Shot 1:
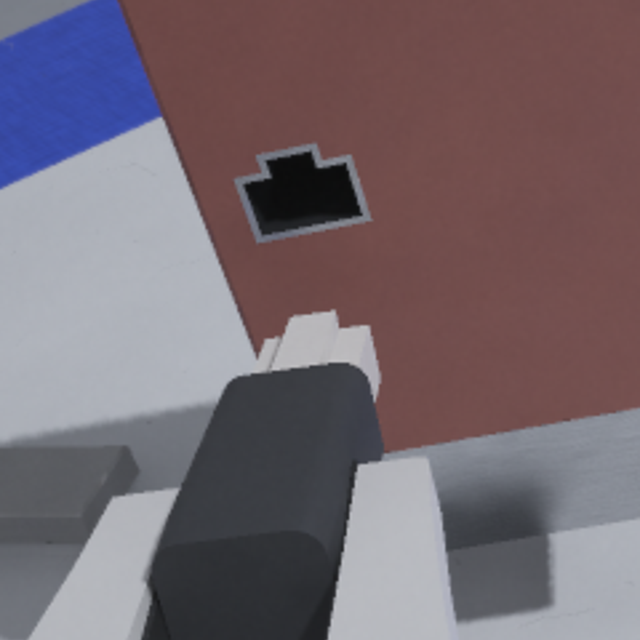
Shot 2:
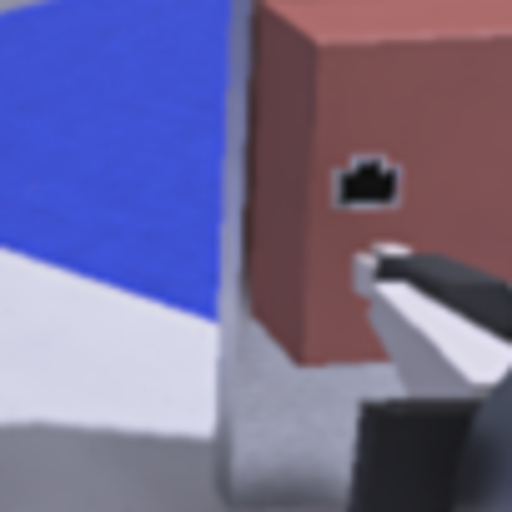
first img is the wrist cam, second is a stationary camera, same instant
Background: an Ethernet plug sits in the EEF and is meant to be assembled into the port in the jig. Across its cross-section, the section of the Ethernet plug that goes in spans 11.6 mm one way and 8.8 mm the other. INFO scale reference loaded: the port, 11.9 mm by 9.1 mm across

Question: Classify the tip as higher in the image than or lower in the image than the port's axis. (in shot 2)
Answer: lower
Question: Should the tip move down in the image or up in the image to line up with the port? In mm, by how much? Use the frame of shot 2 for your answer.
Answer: up, 14 mm
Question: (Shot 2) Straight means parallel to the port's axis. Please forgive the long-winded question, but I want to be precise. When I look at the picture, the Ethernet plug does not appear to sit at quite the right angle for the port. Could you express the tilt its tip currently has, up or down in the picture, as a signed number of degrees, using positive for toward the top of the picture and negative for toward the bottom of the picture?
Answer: -10°
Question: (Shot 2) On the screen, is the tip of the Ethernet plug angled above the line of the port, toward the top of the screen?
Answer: No
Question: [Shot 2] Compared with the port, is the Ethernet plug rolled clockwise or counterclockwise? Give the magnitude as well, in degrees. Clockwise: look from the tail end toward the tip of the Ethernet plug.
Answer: clockwise, 3 deg
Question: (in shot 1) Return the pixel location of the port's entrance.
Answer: [303, 199]
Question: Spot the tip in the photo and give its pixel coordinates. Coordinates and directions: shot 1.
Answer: [323, 357]
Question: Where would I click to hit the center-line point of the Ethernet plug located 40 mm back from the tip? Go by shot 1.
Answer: [262, 555]
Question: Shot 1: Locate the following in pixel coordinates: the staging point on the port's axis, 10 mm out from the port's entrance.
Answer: [293, 245]
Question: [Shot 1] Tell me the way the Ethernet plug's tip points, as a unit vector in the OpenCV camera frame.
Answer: [0.03, -0.43, 0.90]
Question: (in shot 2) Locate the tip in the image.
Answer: [381, 273]
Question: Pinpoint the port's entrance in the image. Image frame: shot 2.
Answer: [366, 187]
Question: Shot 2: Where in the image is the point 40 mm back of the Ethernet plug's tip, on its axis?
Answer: [465, 310]
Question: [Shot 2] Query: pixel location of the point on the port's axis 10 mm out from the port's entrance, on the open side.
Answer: [385, 203]
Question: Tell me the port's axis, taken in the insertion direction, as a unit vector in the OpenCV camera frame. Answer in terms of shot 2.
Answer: [-0.16, -0.24, 0.96]
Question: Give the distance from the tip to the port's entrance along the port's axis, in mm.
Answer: 11 mm
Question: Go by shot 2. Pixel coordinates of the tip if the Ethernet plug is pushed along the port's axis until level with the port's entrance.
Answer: [360, 254]
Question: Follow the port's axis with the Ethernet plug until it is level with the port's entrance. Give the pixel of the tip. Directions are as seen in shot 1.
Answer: [332, 302]
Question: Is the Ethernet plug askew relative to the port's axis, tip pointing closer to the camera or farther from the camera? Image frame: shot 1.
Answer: farther
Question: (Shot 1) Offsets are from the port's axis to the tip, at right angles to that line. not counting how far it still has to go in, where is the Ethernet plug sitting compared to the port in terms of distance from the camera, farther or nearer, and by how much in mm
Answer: farther, 13 mm
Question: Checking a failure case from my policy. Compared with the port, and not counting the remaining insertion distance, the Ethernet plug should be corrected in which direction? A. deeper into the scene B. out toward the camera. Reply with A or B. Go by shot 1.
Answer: B
